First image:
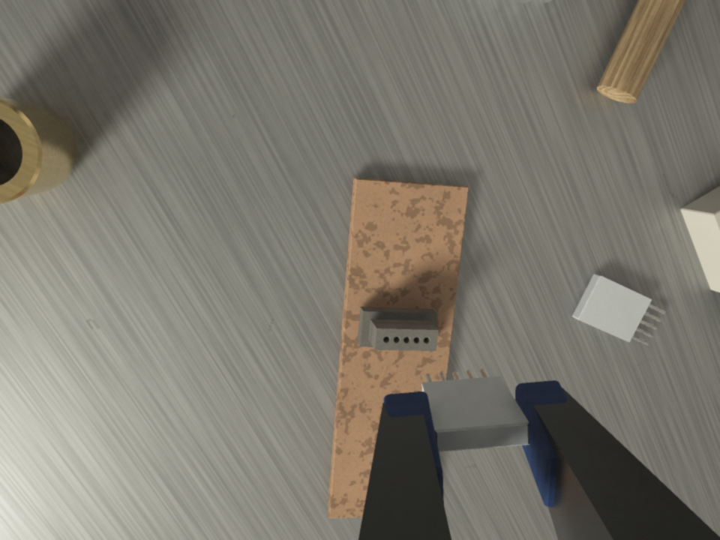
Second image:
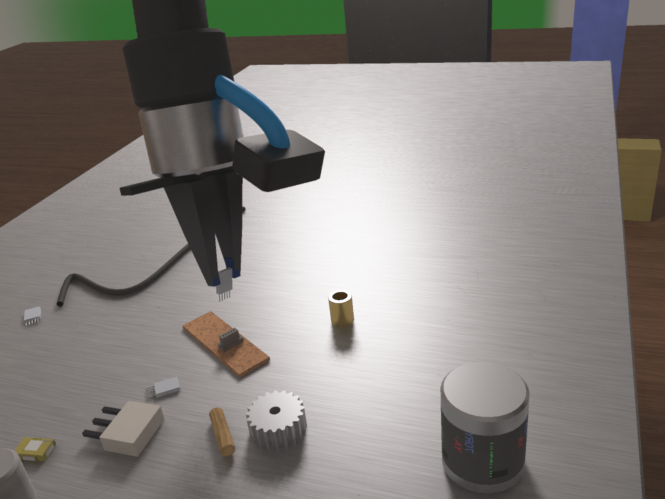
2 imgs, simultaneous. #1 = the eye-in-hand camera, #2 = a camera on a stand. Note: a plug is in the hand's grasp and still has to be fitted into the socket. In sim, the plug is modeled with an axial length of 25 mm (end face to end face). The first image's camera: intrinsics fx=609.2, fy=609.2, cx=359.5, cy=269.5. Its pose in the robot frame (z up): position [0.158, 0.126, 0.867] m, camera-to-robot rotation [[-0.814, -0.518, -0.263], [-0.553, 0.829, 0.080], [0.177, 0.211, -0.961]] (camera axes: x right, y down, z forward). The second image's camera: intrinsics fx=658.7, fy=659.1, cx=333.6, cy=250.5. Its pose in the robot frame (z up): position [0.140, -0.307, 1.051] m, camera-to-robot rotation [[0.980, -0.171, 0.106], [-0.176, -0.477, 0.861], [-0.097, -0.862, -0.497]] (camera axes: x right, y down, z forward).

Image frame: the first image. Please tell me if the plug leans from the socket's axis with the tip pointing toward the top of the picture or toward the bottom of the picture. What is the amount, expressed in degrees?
1° down
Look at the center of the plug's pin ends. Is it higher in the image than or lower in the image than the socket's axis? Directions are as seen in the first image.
higher
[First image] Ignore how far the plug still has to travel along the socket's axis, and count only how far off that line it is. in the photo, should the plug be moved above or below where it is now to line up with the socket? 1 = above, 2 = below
2
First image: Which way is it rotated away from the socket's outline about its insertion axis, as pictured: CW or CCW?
CCW
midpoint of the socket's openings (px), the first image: (406, 339)
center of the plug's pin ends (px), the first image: (455, 373)
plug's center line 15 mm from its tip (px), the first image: (469, 407)
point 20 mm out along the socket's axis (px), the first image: (430, 370)
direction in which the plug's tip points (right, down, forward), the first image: [0.00, -0.20, 0.98]
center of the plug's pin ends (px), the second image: (224, 299)
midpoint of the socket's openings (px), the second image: (228, 332)
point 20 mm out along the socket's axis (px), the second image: (224, 313)
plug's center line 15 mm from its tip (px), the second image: (224, 282)
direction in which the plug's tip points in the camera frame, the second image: [-0.04, 0.92, 0.40]
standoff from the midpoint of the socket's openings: 36 mm
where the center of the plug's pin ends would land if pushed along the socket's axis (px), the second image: (232, 335)
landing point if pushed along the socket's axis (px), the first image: (406, 318)
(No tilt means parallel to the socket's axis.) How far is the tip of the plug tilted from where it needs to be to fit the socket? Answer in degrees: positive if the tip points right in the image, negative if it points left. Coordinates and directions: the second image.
-9°
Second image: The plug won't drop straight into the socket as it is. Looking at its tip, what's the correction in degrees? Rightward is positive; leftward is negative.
+9°
